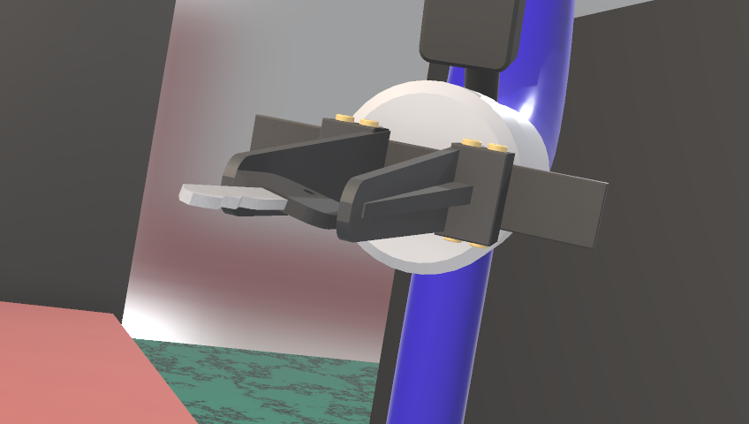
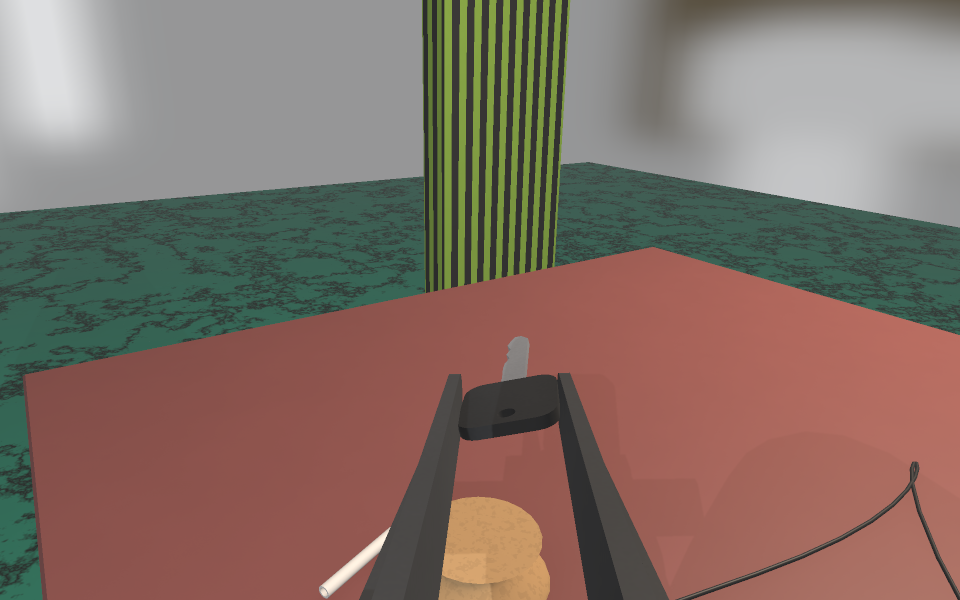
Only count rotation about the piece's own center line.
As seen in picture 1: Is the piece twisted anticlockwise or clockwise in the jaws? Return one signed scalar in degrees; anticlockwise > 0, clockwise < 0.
-12
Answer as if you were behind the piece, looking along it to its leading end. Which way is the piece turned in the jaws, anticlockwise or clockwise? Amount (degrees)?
Anticlockwise, 12°
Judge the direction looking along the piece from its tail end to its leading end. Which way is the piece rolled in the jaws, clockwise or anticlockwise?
Anticlockwise
